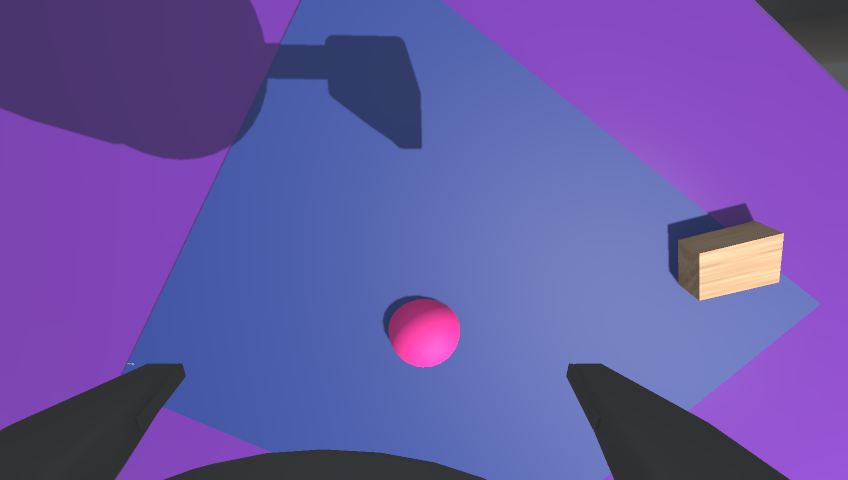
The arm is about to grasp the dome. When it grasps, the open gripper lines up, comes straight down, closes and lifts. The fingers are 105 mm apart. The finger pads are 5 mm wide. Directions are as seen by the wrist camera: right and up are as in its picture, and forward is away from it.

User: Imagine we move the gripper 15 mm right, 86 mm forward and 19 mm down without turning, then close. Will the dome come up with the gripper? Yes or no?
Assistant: No
